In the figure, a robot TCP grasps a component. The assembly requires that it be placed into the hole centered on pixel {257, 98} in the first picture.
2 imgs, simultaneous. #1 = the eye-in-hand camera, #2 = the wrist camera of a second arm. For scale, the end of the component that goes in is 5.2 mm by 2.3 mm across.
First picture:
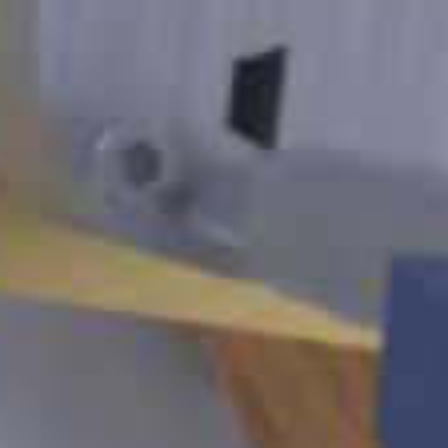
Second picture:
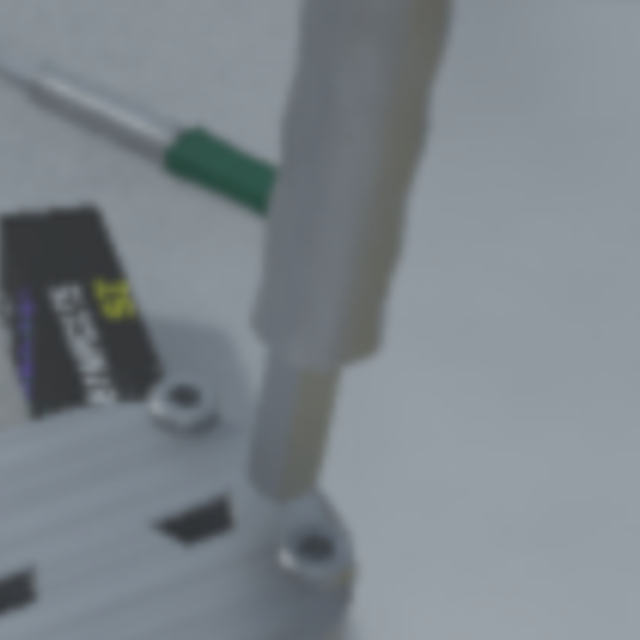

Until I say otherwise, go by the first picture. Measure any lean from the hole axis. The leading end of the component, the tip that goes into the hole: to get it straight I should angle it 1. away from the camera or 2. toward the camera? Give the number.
2
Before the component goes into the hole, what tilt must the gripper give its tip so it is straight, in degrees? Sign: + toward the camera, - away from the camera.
+2°
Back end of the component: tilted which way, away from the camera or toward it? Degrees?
Toward the camera, 2°
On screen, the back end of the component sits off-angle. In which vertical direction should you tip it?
Up
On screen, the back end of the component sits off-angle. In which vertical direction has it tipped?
Down
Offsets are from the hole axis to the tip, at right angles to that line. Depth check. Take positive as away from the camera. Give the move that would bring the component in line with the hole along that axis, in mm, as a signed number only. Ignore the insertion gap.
+1.6
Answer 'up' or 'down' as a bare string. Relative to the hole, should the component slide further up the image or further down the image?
up
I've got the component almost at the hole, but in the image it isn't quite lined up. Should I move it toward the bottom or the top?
top
